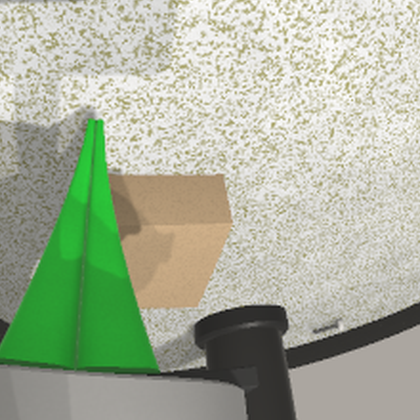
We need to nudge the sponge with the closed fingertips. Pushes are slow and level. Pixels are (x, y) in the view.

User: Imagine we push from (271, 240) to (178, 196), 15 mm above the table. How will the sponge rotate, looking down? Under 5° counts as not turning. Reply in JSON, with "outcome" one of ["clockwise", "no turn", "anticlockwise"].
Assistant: {"outcome": "anticlockwise"}
